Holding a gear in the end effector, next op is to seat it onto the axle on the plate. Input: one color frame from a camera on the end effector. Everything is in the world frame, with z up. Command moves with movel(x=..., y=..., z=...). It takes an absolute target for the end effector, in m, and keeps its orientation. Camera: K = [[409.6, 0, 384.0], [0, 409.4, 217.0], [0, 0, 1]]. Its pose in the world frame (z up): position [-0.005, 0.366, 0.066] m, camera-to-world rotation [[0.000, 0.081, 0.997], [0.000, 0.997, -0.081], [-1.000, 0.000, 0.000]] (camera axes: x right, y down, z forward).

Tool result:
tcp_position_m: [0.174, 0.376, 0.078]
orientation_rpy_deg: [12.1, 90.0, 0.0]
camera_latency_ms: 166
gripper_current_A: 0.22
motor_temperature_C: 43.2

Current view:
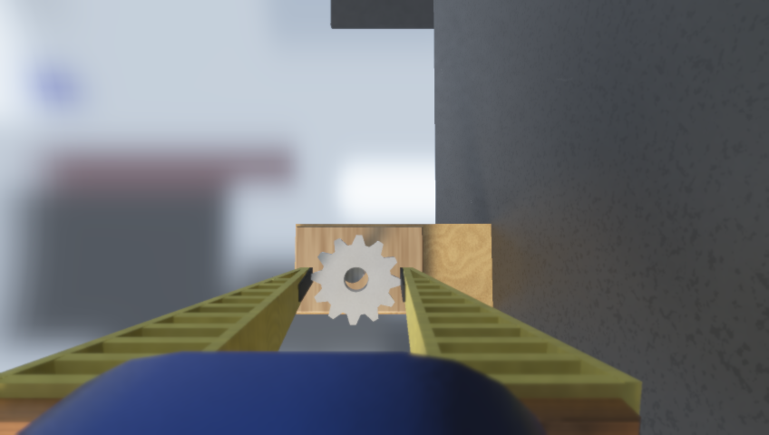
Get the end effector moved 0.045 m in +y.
movel(x=0.174, y=0.421, z=0.078)
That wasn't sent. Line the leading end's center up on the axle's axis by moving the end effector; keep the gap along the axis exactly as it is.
movel(x=0.174, y=0.373, z=0.080)
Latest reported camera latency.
166 ms
